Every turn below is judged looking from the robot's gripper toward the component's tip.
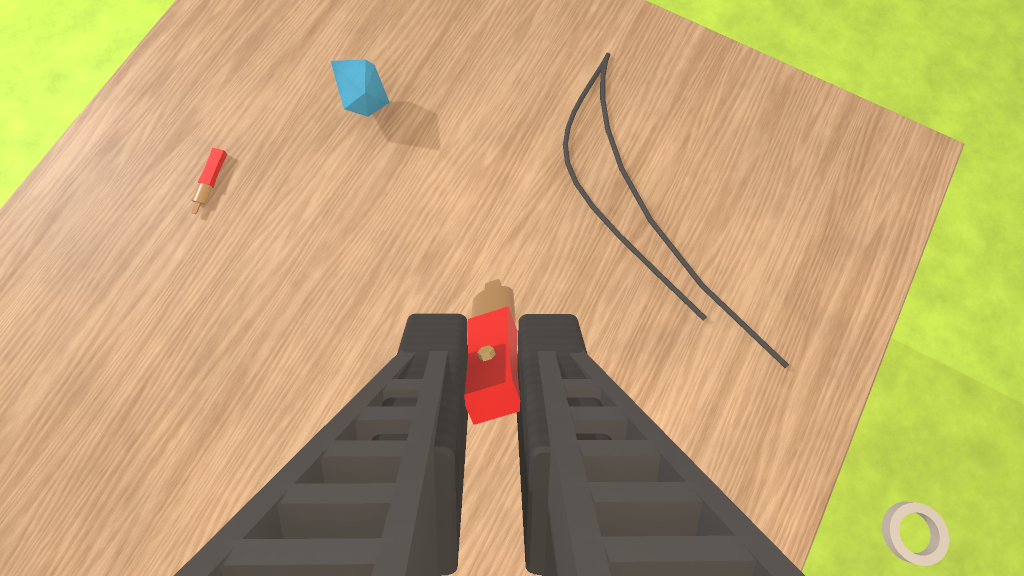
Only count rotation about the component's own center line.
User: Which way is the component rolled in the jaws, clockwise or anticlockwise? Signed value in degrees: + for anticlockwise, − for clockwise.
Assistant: 20
